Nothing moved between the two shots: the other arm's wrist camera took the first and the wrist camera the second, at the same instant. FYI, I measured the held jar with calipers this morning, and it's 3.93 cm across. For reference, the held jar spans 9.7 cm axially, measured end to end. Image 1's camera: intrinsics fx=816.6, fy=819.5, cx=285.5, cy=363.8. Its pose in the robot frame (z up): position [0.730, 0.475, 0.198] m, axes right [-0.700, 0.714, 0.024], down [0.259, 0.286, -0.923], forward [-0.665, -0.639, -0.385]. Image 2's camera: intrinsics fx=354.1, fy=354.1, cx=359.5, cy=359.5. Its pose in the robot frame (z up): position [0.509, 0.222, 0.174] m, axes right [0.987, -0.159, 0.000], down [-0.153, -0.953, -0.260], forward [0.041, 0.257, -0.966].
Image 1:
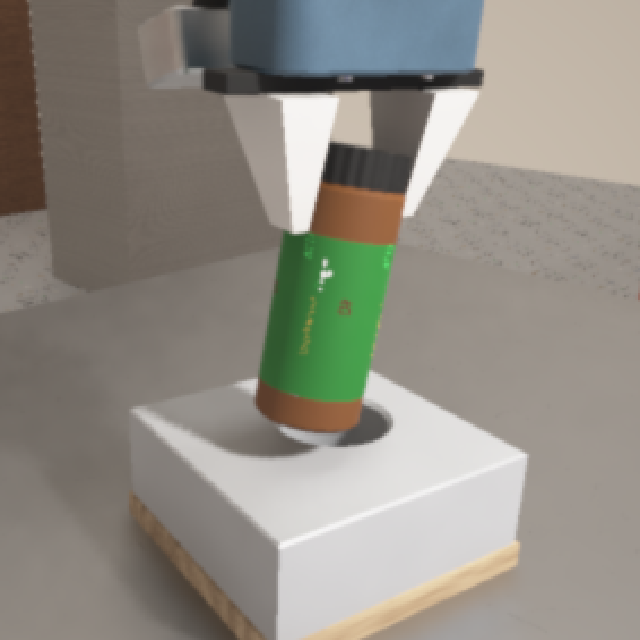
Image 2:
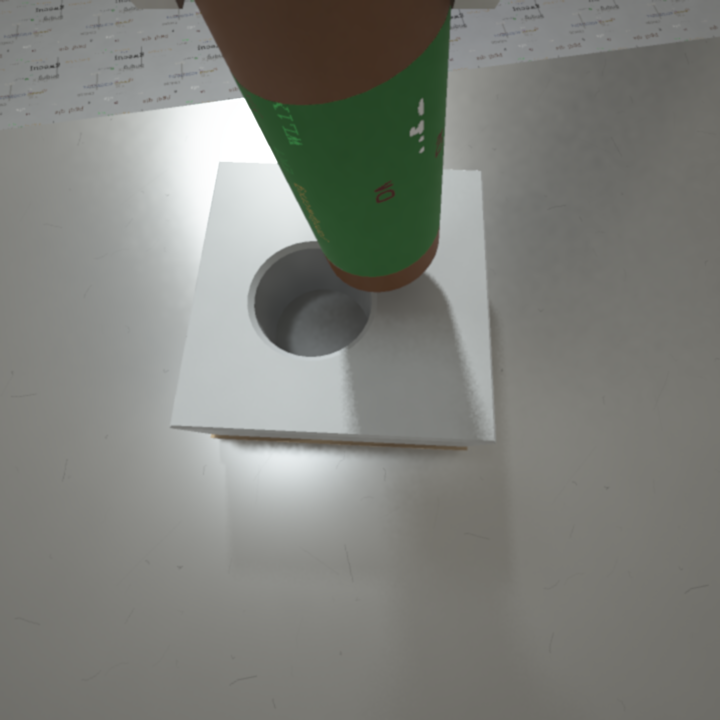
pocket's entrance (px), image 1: (332, 417)
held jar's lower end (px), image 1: (305, 414)
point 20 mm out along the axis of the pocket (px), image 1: (335, 372)
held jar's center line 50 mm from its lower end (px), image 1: (330, 282)
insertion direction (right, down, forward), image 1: [-0.02, 0.92, 0.39]
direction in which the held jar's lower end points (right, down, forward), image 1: [-0.17, 0.94, 0.28]
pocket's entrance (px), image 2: (312, 298)
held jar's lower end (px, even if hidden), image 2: (381, 243)
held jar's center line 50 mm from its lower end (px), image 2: (353, 111)
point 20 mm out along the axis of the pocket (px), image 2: (304, 271)
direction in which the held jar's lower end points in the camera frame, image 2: [0.18, 0.26, 0.95]
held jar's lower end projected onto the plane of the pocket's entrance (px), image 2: (379, 264)
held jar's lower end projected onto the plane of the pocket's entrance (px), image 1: (304, 448)
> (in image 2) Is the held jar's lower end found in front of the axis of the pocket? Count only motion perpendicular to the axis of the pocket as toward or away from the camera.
no
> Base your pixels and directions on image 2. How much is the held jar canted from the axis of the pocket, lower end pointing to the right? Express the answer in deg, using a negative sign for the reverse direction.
10
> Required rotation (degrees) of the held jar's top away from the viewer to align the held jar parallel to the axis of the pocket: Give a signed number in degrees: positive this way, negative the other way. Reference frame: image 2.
-1
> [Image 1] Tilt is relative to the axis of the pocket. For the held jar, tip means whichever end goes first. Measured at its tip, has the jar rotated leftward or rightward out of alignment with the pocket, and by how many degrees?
Leftward, 8°
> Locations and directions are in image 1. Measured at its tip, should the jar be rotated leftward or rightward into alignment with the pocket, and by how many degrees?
Rightward, 8°
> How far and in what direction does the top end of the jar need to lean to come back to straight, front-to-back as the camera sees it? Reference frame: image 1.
7° toward the camera
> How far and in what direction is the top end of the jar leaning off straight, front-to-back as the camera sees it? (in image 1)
7° away from the camera
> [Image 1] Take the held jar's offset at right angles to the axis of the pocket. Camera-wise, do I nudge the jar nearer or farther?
farther
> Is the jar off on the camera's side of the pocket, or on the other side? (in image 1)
the camera's side
